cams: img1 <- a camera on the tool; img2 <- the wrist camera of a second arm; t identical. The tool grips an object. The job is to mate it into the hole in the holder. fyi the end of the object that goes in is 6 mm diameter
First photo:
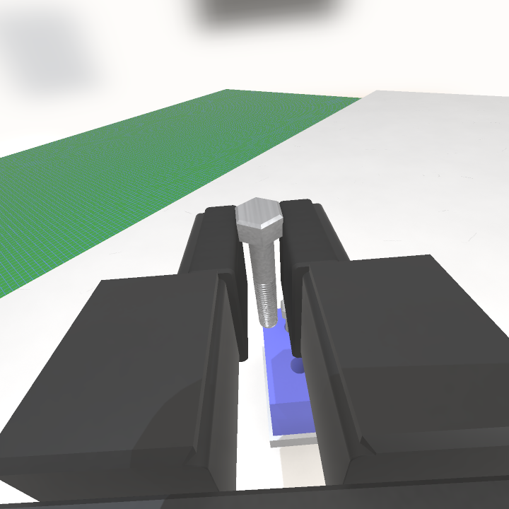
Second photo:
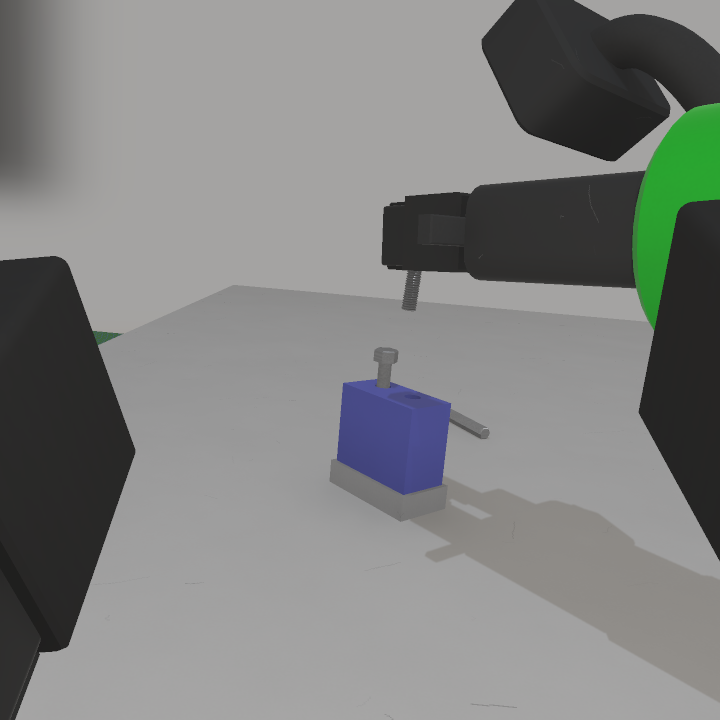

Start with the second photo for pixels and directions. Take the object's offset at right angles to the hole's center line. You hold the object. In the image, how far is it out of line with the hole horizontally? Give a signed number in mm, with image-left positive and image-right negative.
+5.2 mm

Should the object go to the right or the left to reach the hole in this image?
The right

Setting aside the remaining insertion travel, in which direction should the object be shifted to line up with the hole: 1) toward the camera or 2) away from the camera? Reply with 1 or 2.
2

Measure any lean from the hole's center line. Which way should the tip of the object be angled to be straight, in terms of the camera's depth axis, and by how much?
Toward the camera, 4.1°

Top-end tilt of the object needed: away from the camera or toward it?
The top end needs tilting 4.1° away from the camera.

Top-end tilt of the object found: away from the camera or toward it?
The top end is tilted 4.1° toward the camera.

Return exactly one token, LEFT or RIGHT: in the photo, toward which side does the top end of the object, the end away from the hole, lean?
RIGHT

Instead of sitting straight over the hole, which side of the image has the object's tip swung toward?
Left

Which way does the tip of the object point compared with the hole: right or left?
Left
